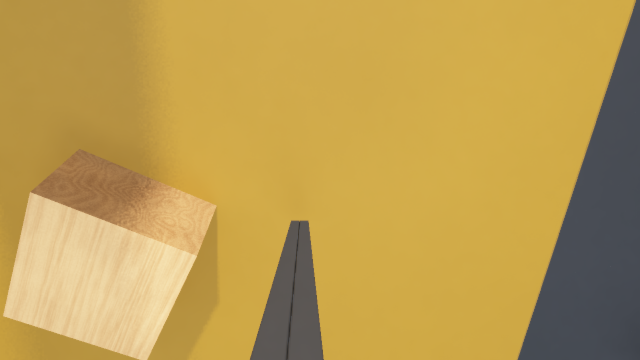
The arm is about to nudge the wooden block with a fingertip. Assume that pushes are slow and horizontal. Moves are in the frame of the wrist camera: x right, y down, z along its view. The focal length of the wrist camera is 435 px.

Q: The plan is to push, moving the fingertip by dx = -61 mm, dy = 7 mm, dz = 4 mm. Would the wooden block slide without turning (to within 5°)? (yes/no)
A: no

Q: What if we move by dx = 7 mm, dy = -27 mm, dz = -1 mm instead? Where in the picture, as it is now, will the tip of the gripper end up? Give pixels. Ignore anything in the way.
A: (317, 167)

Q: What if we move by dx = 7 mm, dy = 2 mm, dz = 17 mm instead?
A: (317, 232)

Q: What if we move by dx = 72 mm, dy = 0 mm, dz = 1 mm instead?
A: (472, 233)
